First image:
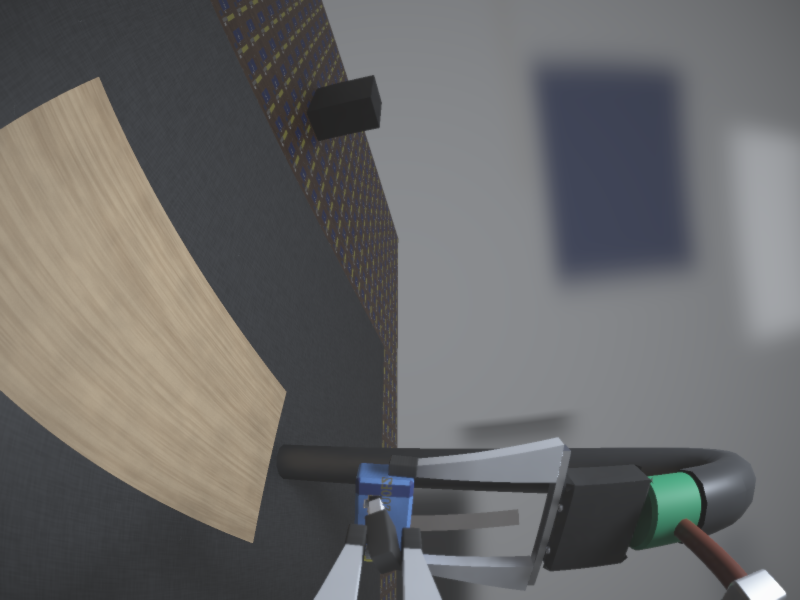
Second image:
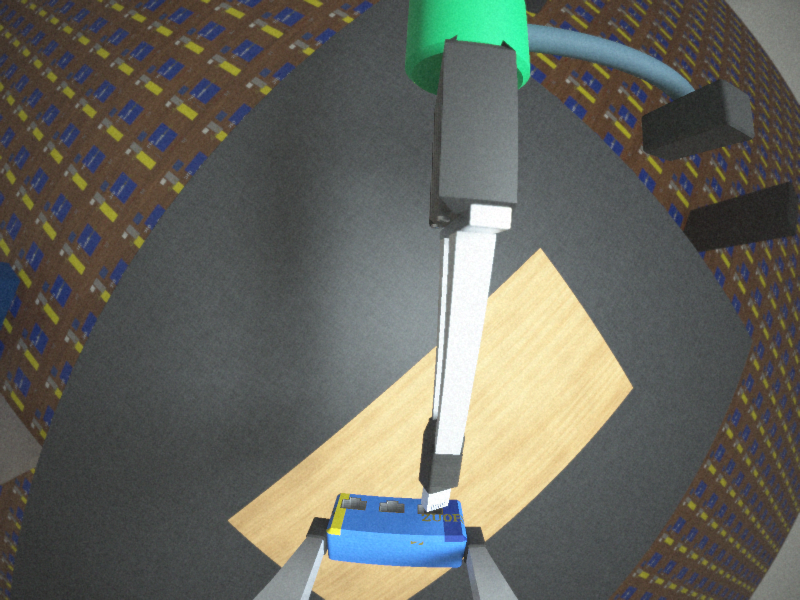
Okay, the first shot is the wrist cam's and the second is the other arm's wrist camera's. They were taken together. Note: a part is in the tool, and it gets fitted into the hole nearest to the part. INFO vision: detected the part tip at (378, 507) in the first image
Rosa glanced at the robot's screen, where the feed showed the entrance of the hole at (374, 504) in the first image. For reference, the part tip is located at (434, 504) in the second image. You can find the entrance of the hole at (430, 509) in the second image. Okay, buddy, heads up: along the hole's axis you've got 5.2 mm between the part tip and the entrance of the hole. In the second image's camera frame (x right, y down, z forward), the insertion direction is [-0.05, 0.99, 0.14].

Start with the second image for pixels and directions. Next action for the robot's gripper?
Tilt the part's tail end 7° away from the viewer, pivoting on its tip. Roll it 25° clockwise, as seen from its tail end. Move the part 1.7 mm to the left and 2.2 mm away from the viewer. Then slide it straight in.
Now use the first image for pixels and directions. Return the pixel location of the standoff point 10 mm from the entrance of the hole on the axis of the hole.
(373, 513)
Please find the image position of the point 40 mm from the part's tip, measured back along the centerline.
(384, 550)
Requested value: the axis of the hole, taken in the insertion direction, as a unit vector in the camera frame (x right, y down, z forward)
[0.00, -0.03, 1.00]
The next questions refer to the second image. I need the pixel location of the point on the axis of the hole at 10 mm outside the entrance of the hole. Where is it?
(431, 494)
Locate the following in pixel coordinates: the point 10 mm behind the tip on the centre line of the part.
(436, 490)
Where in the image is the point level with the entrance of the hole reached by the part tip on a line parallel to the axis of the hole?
(433, 512)
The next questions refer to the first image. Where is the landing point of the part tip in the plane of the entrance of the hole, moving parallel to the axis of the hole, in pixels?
(378, 502)
